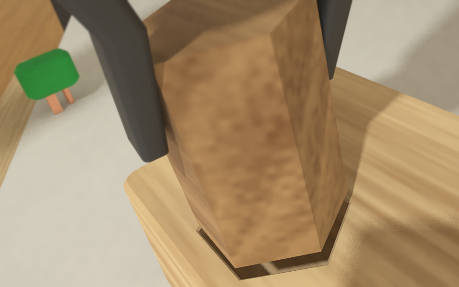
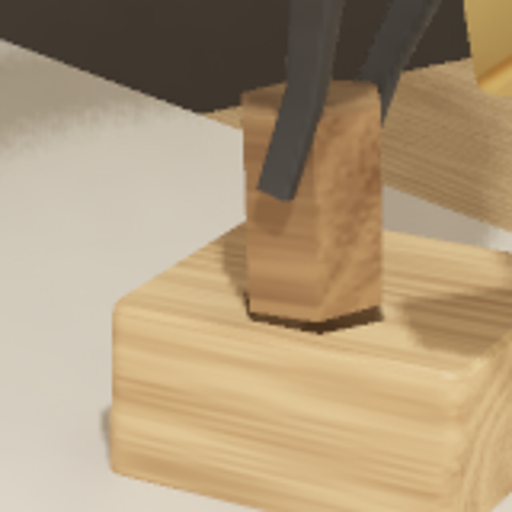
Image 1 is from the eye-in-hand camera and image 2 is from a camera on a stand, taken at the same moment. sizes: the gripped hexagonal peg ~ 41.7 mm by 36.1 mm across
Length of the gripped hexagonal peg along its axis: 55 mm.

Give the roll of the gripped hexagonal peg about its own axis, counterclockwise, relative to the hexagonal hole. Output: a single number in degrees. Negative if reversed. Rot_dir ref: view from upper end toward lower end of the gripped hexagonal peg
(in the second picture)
-2
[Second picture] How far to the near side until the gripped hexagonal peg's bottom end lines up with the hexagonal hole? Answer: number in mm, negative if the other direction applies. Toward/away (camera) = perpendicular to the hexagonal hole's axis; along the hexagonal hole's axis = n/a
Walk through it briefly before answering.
The second picture: lower end at (314, 294), hexagonal hole at (313, 306)
The first picture: lower end at (270, 207), hexagonal hole at (272, 216)
Let g be the gap along the axis, d the offset away from the second picture's camera, and s the offset to the right in the second picture
s ≈ -0.1 mm
In the second picture it looks 3.2 mm out along the axis: 0.94 g + 0.35 d = 3.2
In the first picture it looks 0.0 mm across the axis (right is positive): 0.59 d + 0.8 s = 0.0
Solving: g = 3.4 mm, d = 0.1 mm
=> 0.1
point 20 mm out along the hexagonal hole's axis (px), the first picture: (261, 160)
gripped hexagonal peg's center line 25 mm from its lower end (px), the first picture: (247, 133)
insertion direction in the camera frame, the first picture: [0.20, 0.78, 0.59]
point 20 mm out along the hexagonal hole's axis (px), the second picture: (317, 237)
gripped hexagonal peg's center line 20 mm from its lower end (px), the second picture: (312, 225)
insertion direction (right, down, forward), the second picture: [0.03, 0.88, 0.48]
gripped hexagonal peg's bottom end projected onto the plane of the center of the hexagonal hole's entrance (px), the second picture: (313, 306)
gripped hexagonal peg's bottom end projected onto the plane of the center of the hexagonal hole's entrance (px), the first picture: (272, 215)
